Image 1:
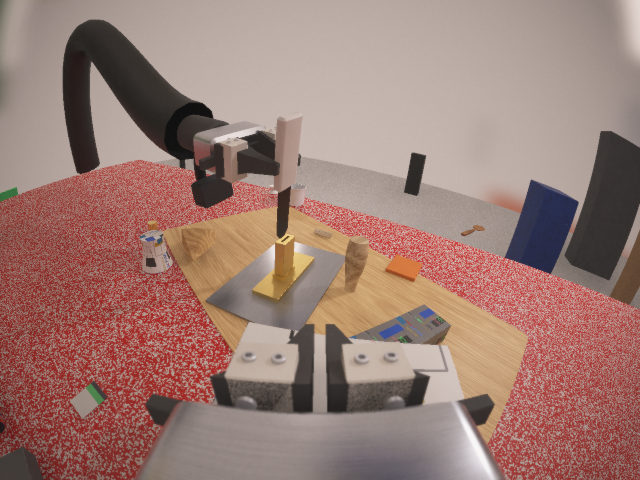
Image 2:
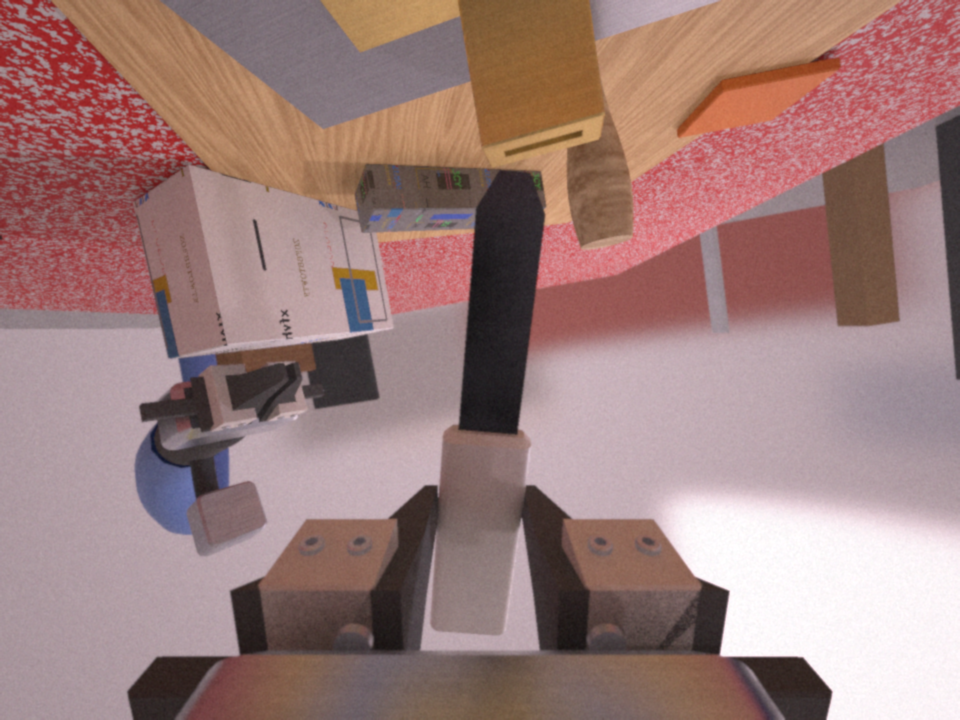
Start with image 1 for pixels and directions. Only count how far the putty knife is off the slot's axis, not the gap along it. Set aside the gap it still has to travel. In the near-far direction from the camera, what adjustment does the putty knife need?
Move it farther from the camera.
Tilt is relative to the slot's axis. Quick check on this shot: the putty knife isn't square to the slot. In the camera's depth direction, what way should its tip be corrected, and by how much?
Toward the camera, 19°
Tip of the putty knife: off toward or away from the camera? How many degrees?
Away, 19°
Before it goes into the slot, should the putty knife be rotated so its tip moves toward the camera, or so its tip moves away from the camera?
It should be rotated so its tip moves toward the camera.
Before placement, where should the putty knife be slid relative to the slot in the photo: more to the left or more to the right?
It should be slid more to the right.
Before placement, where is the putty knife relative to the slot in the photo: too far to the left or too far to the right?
It's too far to the left.
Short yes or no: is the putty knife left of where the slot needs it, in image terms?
Yes
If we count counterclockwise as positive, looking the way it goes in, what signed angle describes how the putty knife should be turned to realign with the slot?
12°
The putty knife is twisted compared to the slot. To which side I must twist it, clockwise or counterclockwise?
Counterclockwise
